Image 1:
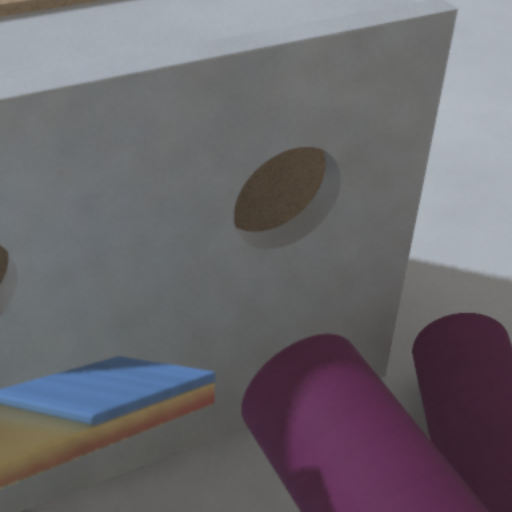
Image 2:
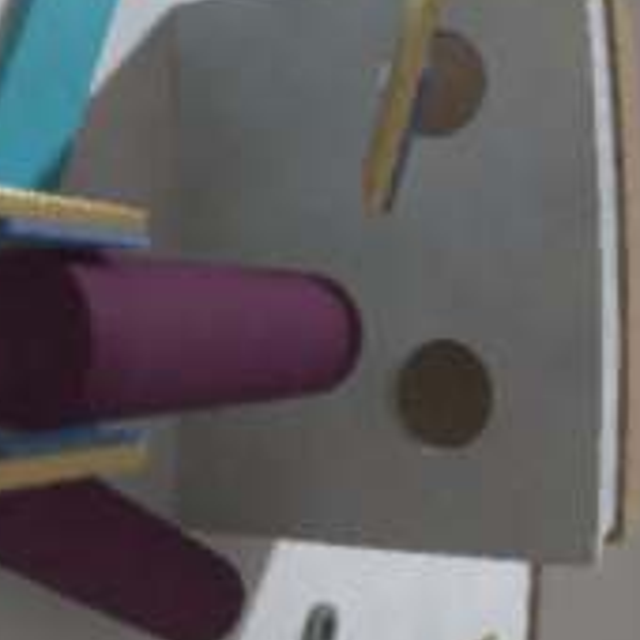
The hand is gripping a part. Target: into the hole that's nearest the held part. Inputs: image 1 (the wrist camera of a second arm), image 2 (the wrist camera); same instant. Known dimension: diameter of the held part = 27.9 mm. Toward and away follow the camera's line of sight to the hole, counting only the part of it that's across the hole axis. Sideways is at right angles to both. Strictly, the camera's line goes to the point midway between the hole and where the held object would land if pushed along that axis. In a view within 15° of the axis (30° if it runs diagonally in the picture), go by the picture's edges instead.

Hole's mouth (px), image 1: x=288, y=199
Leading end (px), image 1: x=300, y=385
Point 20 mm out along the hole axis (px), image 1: x=333, y=250
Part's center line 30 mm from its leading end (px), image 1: x=381, y=499
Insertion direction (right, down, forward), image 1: [-0.43, -0.52, 0.74]
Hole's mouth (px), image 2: x=438, y=395
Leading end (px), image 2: x=306, y=334
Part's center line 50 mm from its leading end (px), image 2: x=188, y=336
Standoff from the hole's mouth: 35.4 mm
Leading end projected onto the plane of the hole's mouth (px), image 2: x=366, y=333
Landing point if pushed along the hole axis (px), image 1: x=226, y=280
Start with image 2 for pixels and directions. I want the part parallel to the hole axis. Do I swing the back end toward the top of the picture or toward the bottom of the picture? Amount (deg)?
0°
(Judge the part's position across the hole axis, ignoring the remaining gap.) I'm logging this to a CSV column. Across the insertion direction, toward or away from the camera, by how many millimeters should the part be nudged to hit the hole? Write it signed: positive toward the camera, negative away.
18.2
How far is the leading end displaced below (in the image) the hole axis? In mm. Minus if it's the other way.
-16.9
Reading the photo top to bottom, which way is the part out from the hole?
Toward the top
